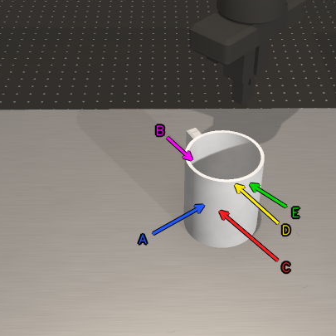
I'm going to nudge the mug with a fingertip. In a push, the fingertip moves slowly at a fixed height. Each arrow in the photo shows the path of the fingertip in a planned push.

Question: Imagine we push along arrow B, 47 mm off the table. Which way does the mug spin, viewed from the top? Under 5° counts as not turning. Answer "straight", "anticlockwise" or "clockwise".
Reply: straight
